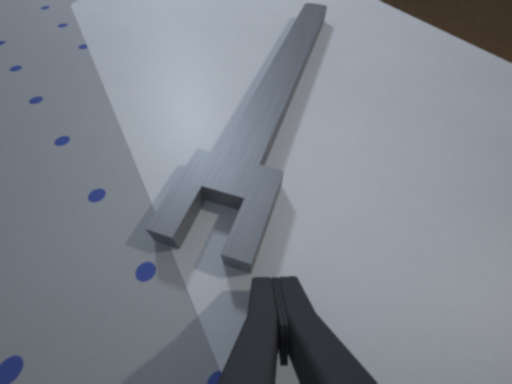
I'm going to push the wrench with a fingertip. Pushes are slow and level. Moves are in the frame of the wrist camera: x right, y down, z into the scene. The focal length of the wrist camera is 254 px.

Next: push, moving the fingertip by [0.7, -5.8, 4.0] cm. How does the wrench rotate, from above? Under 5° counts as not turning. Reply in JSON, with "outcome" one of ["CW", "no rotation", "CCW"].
{"outcome": "no rotation"}
